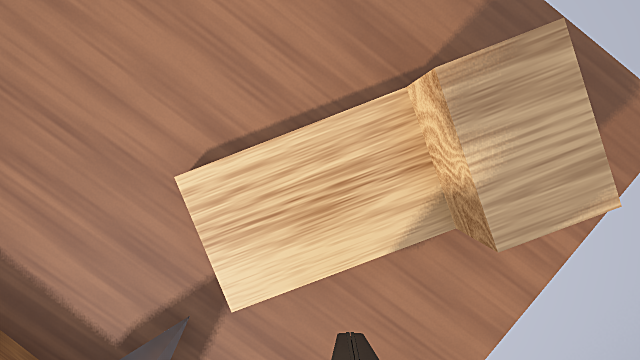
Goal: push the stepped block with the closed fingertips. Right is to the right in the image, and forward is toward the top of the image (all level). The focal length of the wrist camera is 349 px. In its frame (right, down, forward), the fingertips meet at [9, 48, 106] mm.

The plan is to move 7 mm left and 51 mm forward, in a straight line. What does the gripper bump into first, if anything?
Nothing
